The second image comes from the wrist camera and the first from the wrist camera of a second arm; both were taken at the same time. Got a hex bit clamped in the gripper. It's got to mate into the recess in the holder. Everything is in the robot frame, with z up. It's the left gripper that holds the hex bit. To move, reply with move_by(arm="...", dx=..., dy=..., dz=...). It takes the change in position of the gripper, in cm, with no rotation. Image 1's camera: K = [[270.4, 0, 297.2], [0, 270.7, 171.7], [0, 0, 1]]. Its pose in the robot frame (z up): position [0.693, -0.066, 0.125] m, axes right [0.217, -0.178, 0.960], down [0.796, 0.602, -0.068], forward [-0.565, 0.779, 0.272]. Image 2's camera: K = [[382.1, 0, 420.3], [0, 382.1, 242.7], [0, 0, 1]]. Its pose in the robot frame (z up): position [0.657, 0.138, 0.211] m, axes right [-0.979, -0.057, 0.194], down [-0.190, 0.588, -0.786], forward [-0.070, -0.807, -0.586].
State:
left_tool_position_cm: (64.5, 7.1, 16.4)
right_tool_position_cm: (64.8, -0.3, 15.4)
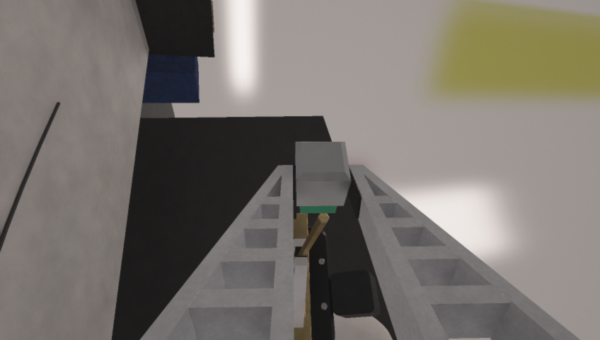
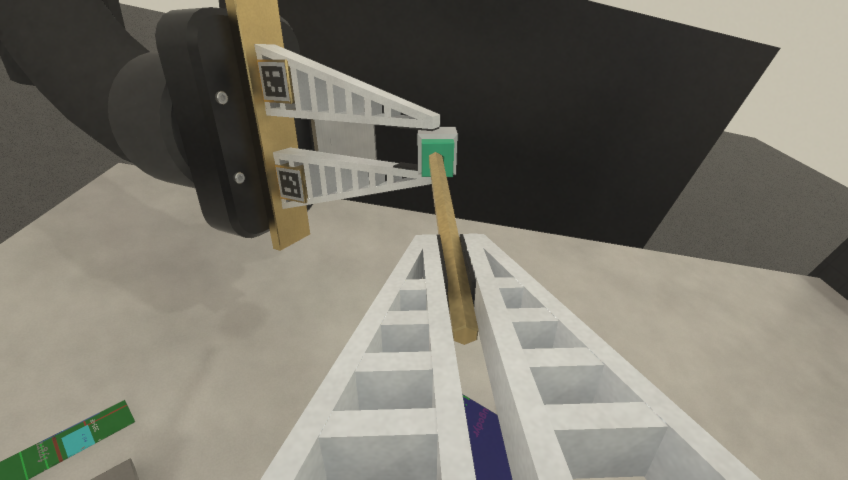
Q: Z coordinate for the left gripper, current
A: 16.4 cm
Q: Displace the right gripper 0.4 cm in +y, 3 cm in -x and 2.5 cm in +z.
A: move_by(arm="right", dx=-3.0, dy=0.4, dz=2.5)
